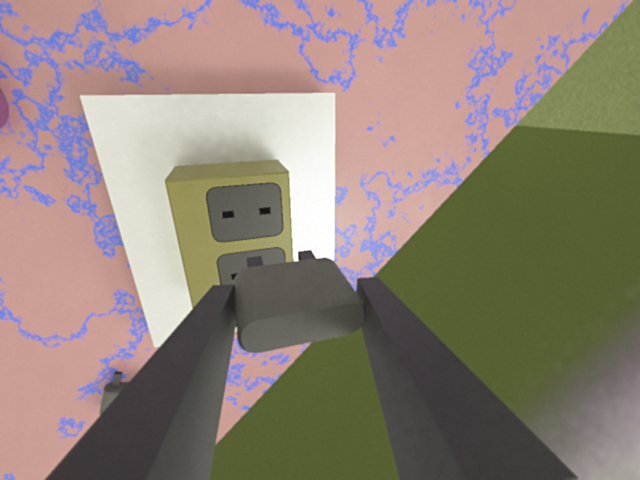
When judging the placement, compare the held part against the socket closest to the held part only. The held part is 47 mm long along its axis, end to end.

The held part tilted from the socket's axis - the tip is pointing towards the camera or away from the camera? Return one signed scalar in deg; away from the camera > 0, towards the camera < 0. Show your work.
If it were straight, the held part would be seen about 28° from end-on
It's seen about 28° from end-on
Its back end leans 28 - 28 = 0°
So: 0
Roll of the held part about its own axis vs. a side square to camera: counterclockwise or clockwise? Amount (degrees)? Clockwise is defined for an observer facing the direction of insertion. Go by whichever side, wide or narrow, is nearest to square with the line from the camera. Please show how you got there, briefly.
Across its tip, its midline runs from x=246, y=261 to x=311, y=252
Square to the camera, that would run from x=248, y=268 to x=309, y=245
So it's rolled about 15° clockwise
So: clockwise, 15 deg
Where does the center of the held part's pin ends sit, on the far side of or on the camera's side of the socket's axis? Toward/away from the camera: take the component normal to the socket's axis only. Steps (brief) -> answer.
Tip at x=279, y=257, socket at x=246, y=213
Gap along the axis ≈ 62.3 mm
Pushed straight in, it lands at x=262, y=211
Its miss has a component of 3.1 px away from the camera
Scale that way ≈ 1.56 px/mm
Offset = 3.1 / 1.56 = 2.0 mm
So: far side
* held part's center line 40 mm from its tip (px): x=300, y=312
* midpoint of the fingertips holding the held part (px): x=297, y=294
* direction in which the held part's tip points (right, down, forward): [-0.27, -0.39, 0.88]
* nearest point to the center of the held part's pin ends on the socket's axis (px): x=257, y=259
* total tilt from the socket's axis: 0 deg
